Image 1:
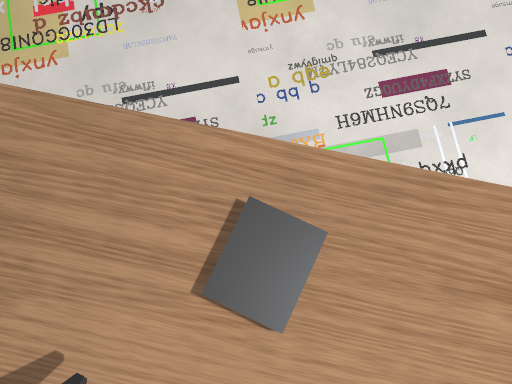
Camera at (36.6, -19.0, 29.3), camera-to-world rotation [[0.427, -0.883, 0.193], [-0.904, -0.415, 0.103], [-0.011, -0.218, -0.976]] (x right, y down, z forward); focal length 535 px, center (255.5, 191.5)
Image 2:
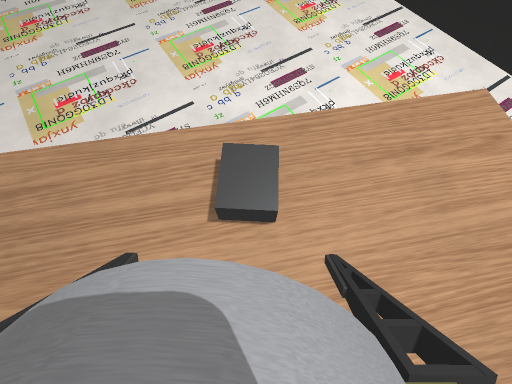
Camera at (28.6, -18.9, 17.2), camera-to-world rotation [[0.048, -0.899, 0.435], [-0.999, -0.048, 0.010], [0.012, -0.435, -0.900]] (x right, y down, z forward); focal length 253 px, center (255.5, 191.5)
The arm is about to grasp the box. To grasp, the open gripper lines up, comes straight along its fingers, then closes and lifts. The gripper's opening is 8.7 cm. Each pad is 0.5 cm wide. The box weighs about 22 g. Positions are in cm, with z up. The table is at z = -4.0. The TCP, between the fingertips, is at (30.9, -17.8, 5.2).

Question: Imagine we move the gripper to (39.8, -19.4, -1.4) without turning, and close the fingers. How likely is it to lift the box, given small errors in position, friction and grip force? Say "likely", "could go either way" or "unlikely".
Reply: could go either way

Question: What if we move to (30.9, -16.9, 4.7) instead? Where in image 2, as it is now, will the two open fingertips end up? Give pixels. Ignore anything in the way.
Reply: (123, 258) and (302, 259)

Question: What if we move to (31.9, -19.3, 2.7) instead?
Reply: (185, 250) and (336, 251)

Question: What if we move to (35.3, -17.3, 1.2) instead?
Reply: (169, 203) and (296, 205)

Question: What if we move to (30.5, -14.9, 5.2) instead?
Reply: (72, 264) and (262, 265)

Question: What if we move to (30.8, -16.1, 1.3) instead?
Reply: (135, 271) and (279, 272)

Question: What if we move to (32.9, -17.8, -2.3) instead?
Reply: (184, 251) and (297, 252)

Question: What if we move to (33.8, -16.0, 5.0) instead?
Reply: (119, 201) and (284, 203)
